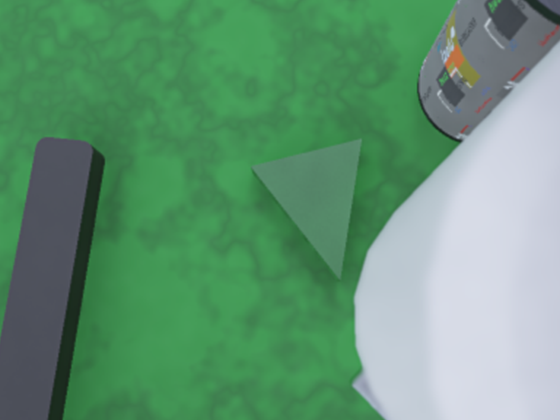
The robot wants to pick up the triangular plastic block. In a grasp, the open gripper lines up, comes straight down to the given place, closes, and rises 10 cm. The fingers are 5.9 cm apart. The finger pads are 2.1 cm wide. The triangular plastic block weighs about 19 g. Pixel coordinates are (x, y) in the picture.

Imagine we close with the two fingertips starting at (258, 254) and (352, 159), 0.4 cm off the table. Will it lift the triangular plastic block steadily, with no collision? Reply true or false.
false
